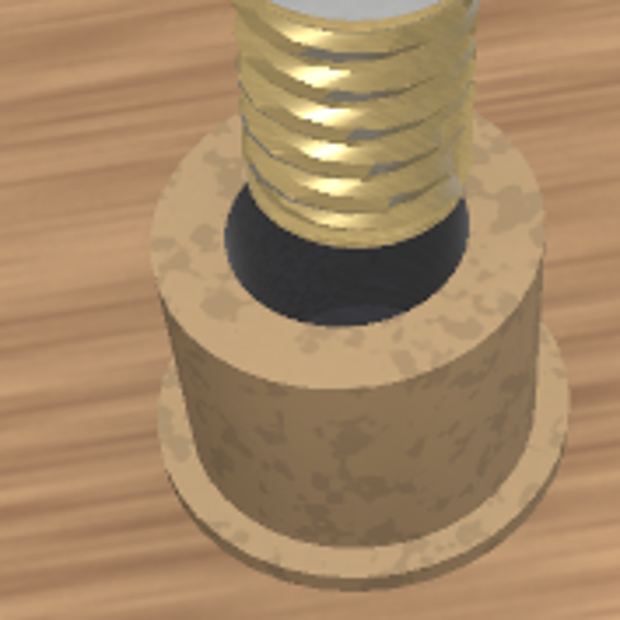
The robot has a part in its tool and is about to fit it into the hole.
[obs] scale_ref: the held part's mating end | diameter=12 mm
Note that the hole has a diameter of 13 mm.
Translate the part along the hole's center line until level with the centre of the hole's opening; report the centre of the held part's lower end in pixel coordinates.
(359, 202)
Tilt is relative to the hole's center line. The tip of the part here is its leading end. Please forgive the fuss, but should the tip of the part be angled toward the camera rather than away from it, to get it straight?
No
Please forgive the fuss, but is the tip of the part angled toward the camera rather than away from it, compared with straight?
Yes
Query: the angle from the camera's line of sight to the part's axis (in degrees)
53.0°
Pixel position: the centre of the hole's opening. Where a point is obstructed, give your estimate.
(346, 229)
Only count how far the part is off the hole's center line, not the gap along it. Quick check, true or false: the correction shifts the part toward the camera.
True
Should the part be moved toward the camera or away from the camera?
toward the camera
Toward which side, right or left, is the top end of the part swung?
right
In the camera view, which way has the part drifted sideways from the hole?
To the right
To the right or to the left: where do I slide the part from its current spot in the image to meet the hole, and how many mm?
To the left, 0.8 mm
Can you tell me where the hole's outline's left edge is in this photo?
(224, 241)
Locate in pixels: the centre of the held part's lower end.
(357, 175)
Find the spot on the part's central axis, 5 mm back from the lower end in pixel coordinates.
(356, 83)
